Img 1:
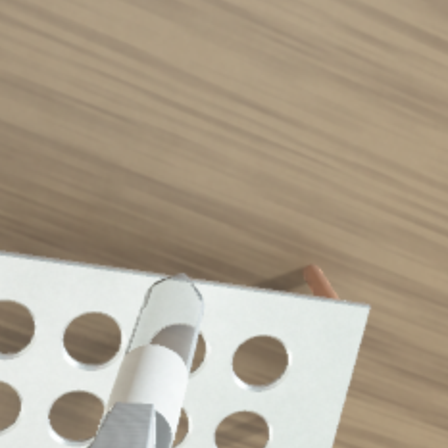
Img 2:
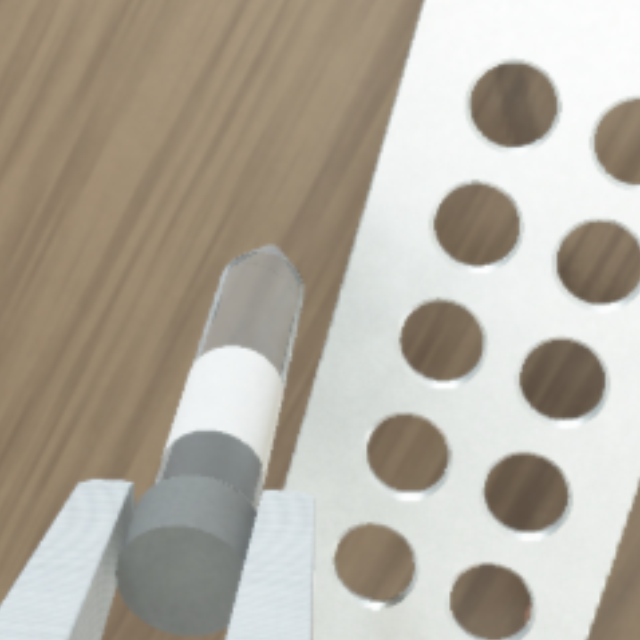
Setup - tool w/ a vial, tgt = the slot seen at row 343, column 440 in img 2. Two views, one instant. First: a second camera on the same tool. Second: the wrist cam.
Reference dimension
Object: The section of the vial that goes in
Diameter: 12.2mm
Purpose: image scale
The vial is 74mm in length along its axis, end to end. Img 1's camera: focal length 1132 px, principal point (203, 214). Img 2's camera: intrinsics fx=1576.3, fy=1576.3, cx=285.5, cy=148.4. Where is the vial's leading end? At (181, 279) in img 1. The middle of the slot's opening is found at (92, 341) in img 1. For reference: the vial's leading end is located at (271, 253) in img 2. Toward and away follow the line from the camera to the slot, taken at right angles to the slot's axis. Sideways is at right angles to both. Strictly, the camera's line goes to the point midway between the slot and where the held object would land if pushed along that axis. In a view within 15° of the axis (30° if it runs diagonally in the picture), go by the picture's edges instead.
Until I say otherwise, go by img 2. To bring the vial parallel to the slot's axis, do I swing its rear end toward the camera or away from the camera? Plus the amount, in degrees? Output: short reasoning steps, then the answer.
If it were straight, the vial would be seen about 17° from end-on
It's seen about 29° from end-on
Its rear end leans 29 - 17 = 12° away from the camera, so its leading end points toward the camera
So: 12 deg toward

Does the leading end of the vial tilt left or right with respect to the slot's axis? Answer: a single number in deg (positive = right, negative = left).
-11

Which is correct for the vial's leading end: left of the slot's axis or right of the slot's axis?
Left

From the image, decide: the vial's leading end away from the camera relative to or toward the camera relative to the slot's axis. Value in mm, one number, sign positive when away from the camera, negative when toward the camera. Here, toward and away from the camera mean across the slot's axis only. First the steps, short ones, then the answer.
Img 2: leading end at (271, 253), slot at (440, 343)
Img 1: leading end at (181, 279), slot at (92, 341)
Let g be the gap along the axis, d the offset away from img 2's camera, and s the offset to the right in img 2
s ≈ -29.7 mm
In img 2 it looks -3.5 mm out along the axis: 0.29 g + 0.94 d + 0.19 s = -3.5
In img 1 it looks -10.4 mm out along the axis: 0.43 g - 0.46 d + 0.78 s = -10.4
Solving: g = 24.2 mm, d = -5.2 mm
So: -5.2
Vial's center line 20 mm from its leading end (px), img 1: (167, 327)
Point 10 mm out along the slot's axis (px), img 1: (95, 360)
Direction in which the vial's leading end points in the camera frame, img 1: [0.12, -0.41, 0.91]
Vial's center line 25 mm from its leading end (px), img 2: (248, 340)
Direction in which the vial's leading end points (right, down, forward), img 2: [0.12, -0.41, 0.91]
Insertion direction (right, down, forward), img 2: [0.20, -0.15, 0.97]
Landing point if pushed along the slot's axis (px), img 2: (301, 221)
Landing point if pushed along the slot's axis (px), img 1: (168, 239)

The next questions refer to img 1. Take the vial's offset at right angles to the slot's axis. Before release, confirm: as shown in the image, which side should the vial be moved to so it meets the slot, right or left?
Left

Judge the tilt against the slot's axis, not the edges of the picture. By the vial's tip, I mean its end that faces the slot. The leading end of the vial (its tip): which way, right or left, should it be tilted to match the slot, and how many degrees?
Left, 15°

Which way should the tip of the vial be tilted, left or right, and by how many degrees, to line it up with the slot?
Left, 15 degrees
